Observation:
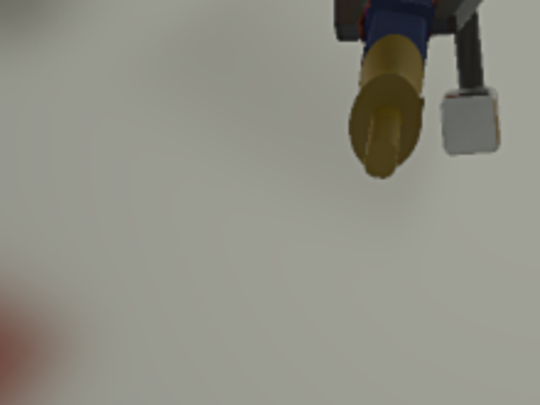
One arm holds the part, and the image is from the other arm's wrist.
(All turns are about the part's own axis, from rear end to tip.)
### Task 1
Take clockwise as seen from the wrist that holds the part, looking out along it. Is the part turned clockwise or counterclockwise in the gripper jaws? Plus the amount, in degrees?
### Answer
16° counterclockwise
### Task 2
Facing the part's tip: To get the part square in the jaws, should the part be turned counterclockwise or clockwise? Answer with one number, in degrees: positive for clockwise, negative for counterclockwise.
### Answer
-16
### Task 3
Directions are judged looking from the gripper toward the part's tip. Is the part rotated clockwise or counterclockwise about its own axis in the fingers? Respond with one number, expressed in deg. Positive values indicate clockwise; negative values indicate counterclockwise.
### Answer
-16
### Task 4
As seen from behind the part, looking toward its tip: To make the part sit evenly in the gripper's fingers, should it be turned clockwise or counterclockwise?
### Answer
clockwise
